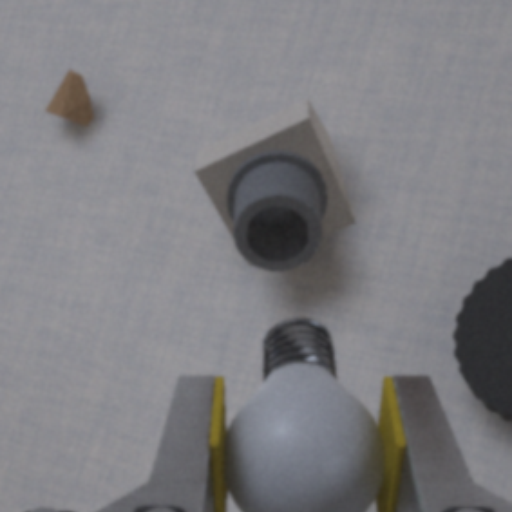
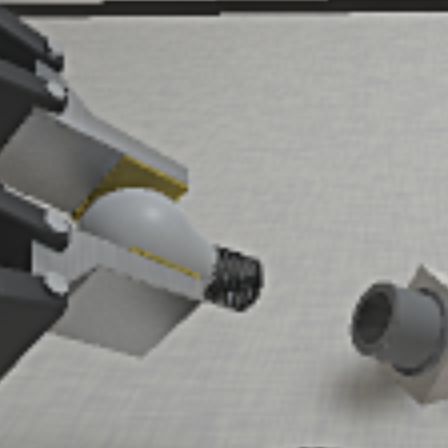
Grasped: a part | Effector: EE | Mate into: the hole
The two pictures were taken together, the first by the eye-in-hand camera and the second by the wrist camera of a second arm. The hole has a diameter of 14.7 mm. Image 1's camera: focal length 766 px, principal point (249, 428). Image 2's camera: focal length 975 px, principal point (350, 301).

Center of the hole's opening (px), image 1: (277, 234)
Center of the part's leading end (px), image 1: (298, 343)
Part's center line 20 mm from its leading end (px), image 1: (301, 415)
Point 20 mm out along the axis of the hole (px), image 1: (278, 285)
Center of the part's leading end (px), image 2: (250, 286)
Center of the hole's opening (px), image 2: (373, 317)
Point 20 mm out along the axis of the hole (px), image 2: (313, 298)
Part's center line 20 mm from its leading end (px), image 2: (177, 262)
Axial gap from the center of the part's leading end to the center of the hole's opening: 40 mm
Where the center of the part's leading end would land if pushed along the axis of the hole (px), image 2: (377, 327)
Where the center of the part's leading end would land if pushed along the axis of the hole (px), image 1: (293, 233)
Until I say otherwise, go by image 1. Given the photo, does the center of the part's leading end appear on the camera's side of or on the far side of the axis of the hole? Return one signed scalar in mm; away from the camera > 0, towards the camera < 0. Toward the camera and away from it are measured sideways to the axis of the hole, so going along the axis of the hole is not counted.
0
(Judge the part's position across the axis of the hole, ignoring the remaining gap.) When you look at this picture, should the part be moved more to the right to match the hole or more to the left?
left
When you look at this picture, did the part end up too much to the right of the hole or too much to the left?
right
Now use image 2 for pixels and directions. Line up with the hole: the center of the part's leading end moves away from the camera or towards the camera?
Away
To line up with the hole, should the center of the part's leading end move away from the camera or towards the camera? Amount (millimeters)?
3 mm away
